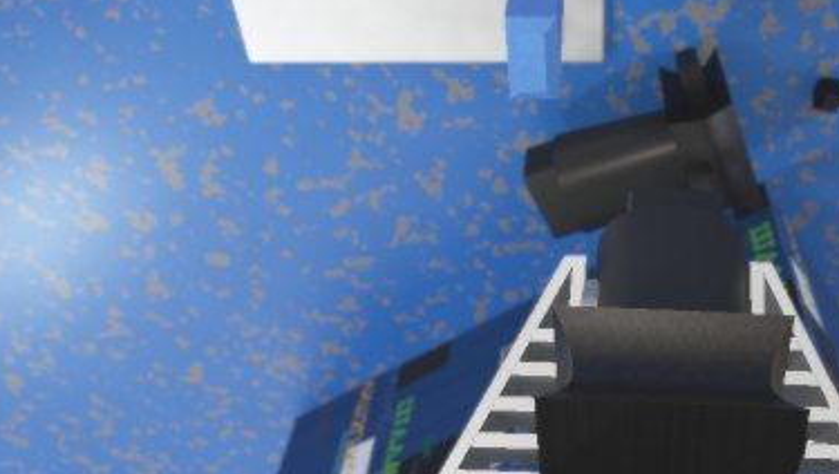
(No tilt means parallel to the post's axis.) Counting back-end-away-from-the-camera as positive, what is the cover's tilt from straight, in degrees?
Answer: -3 degrees

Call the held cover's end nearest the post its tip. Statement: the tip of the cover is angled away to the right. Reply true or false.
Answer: true

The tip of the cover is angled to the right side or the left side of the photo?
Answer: It is angled to the right side.

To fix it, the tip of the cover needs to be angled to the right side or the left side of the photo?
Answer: It needs to be angled to the left side.

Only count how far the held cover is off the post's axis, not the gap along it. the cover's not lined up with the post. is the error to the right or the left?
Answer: to the right

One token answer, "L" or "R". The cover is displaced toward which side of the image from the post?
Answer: R

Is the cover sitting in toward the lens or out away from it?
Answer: out

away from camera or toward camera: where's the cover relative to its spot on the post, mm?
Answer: away from camera, 25 mm
